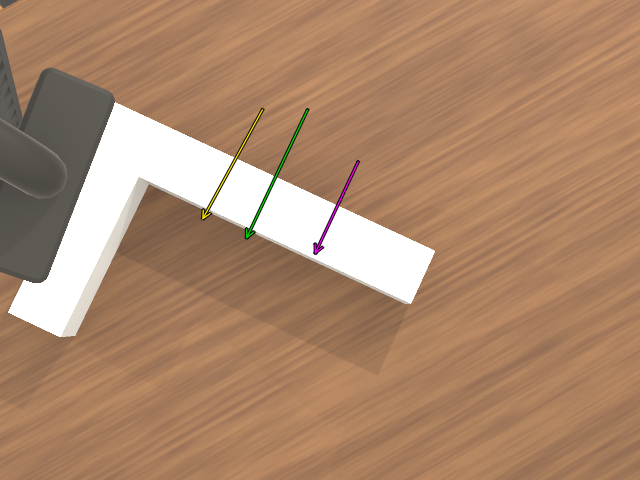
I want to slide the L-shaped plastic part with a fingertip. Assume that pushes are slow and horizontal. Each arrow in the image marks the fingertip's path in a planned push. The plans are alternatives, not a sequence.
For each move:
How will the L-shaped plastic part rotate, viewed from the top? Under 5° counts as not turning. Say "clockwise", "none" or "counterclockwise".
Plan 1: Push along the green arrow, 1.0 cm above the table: clockwise
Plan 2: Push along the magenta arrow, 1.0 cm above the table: clockwise
